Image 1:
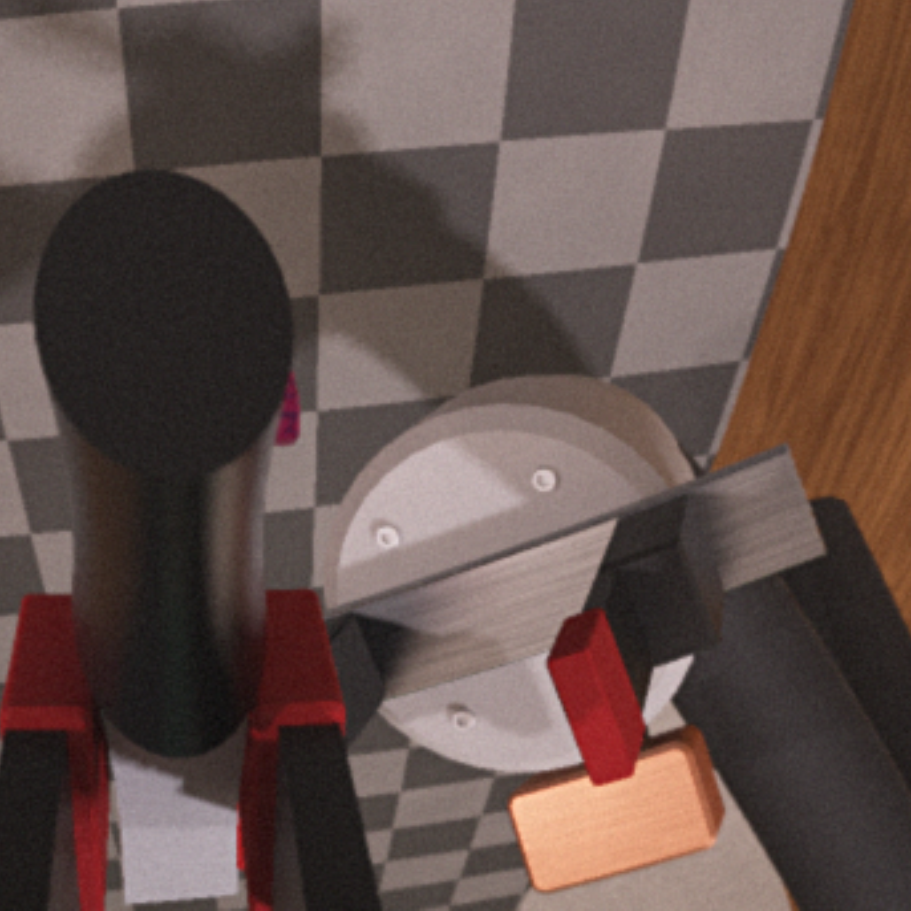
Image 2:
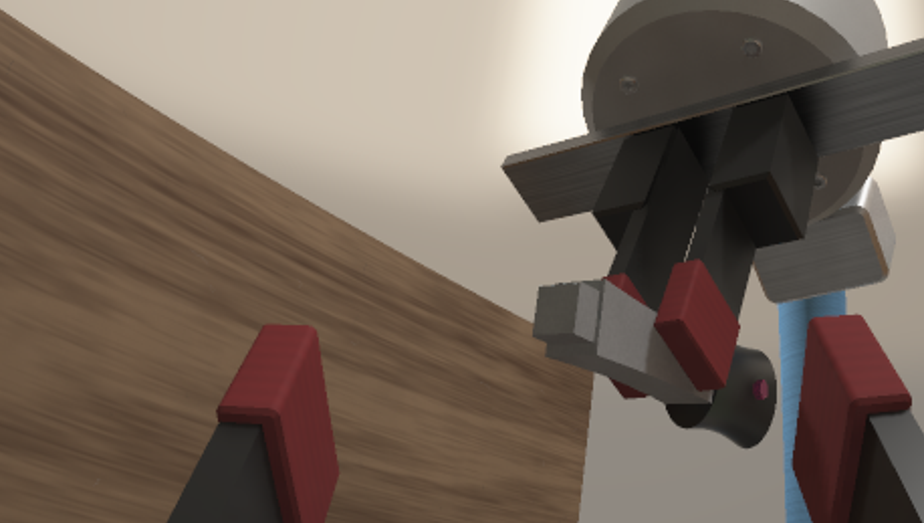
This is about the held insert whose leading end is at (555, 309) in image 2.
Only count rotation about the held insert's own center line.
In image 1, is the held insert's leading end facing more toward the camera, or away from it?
away
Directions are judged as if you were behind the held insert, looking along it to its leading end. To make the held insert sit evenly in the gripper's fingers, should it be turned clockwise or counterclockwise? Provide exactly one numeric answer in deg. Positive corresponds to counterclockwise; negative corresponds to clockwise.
-4
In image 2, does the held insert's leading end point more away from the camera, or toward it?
toward
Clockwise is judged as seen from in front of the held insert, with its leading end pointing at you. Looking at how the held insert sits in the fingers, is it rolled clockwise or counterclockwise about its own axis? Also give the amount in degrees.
clockwise, 4 degrees
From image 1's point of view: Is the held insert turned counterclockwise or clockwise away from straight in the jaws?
counterclockwise
